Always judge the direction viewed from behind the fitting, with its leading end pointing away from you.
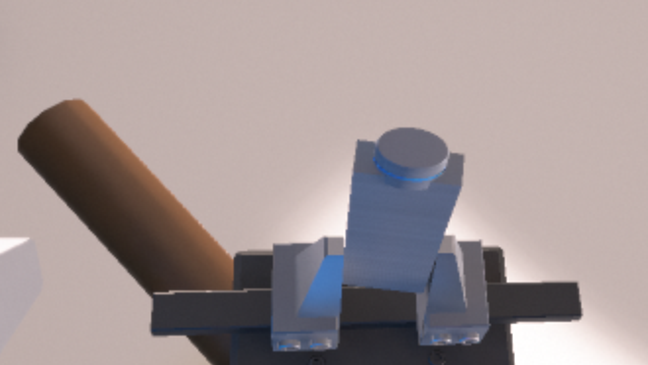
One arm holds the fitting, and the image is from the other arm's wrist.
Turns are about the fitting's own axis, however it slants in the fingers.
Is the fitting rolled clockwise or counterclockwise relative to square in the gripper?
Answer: Counterclockwise

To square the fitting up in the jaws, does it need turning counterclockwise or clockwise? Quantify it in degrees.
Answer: Clockwise, 8 deg
